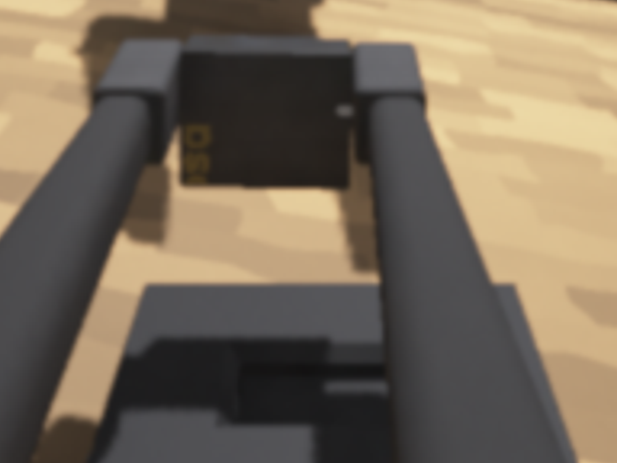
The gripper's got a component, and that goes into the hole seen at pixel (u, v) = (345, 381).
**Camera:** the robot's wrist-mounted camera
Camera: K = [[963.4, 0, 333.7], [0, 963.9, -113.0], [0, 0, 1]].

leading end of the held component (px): [265, 180]
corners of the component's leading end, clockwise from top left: [190, 171], [343, 174], [344, 190], [183, 187]
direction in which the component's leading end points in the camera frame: [-0.02, 1.00, 0.06]
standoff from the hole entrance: 21.8 mm
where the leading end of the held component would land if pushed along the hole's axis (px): [266, 316]
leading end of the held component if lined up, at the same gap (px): [346, 231]
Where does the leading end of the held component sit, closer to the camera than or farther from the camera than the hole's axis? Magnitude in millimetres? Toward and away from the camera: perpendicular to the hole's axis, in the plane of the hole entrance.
farther, 15.2 mm
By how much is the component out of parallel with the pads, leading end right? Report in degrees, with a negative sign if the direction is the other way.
-1
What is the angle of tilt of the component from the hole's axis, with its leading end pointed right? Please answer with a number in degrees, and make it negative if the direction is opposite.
-1
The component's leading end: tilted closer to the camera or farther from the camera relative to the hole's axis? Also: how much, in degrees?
closer, 5°
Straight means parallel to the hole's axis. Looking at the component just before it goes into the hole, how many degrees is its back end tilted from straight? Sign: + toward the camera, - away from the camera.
-5°
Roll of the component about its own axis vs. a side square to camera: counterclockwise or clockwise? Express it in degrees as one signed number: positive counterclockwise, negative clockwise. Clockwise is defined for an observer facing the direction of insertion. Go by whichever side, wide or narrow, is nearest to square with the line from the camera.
-3
